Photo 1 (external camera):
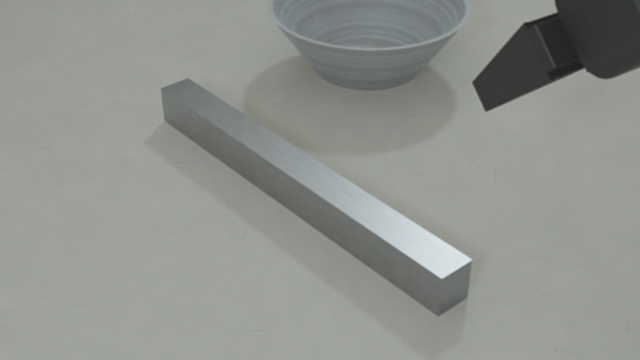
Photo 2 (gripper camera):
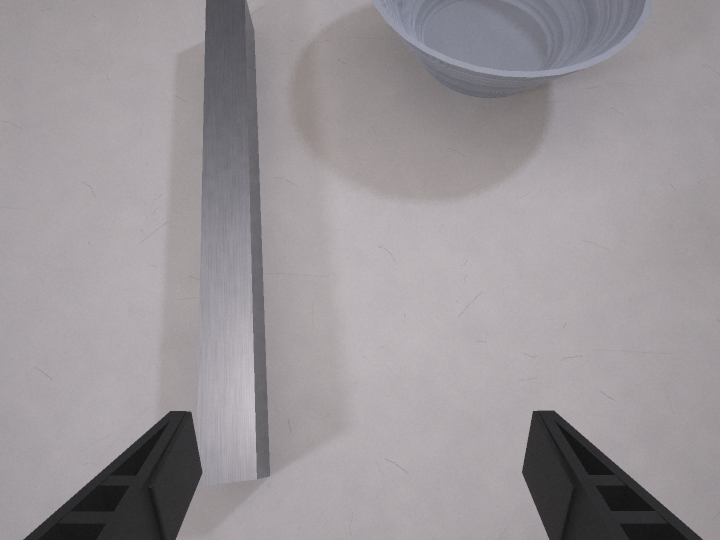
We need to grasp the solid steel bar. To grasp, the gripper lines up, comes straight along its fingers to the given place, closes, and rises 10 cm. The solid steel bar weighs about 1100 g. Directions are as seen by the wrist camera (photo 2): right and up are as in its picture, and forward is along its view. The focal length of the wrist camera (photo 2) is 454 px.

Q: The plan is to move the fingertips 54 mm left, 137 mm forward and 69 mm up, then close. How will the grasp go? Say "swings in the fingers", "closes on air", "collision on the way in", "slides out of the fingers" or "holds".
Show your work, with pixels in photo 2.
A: Open fingertips: (187, 197) and (315, 196)
Their height above the table: 13 mm
Way in: clear.
The fingers overlap it by 25 mm from their tips.
Width at the pads: 24 mm
Once gripped, the pads press on it about 5° from head-on.
Weight: about 1100 g
Center of mass: (232, 197)
The pads can hold that.
Answer: holds
